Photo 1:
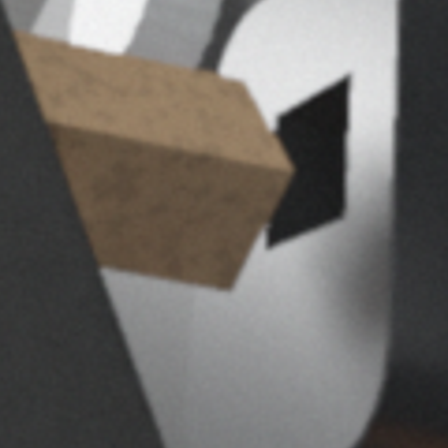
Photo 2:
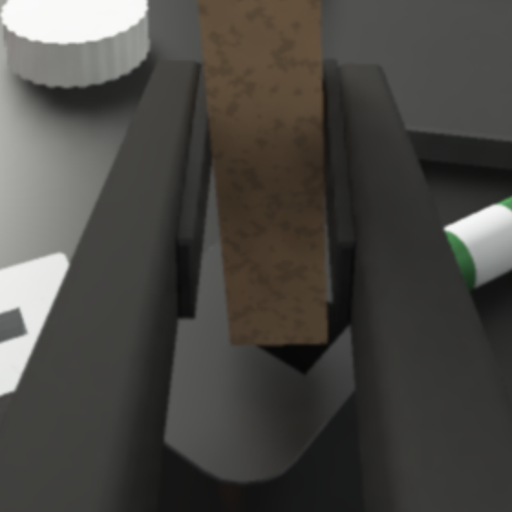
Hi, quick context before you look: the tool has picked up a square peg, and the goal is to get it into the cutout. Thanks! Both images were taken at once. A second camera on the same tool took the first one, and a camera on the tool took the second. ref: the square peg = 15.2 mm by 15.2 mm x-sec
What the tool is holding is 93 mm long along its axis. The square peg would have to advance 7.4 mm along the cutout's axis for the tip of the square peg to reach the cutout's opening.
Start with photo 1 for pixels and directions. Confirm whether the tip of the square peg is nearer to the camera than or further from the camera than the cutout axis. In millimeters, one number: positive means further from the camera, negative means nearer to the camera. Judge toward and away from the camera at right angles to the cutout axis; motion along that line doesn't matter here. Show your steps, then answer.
Photo 1: tip at x=238, y=183, cutout at x=307, y=162
Photo 2: tip at x=278, y=305, cutout at x=293, y=323
Let g be the gap along the axis, d the offset away from photo 1's camera, and s the offset downward in photo 1
s ≈ 4.1 mm
In photo 1 it looks 5.8 mm out along the axis: 0.89 g + 0.45 d - 0.01 s = 5.8
In photo 2 it looks -2.6 mm across the axis (right is positive): -0.54 d - 0.84 s = -2.6
Solving: g = 7.4 mm, d = -1.6 mm
Answer: -1.6
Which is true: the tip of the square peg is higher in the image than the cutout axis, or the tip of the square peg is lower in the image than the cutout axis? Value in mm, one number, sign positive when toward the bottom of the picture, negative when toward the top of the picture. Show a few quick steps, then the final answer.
Tip at x=238, y=183, cutout at x=307, y=162
Gap along the axis ≈ 7.4 mm
Pushed straight in, it lands at x=304, y=204
Its miss has a component of 40.3 px toward the bottom of the picture
Scale that way ≈ 9.81 px/mm
Offset = 40.3 / 9.81 = 4.1 mm
Answer: 4.1
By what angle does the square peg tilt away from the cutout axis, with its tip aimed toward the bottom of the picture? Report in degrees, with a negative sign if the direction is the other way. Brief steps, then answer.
Tip at x=238, y=183
10 mm back along its center line: x=147, y=165
If it were straight, that would be at x=148, y=155
The difference has a component of 9.1 px toward the bottom of the picture
At about 10.09 px/mm, that's 9.1 / 10.09 = 0.9 mm
Its tail end leans asin(0.9 / 10) = 5° that way, so its tip points toward the top of the picture
Answer: -5
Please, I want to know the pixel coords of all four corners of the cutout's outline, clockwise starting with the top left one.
x=274, y=115, x=352, y=69, x=345, y=218, x=264, y=252
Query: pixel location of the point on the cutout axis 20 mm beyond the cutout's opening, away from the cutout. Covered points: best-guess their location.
x=130, y=107
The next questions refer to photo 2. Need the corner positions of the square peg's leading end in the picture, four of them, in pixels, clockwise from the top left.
x=234, y=270, x=323, y=268, x=327, y=343, x=230, y=345
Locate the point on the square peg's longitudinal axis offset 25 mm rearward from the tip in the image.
x=272, y=189
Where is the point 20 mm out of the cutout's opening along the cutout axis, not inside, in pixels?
x=297, y=230
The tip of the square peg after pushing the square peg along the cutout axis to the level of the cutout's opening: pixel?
x=277, y=339
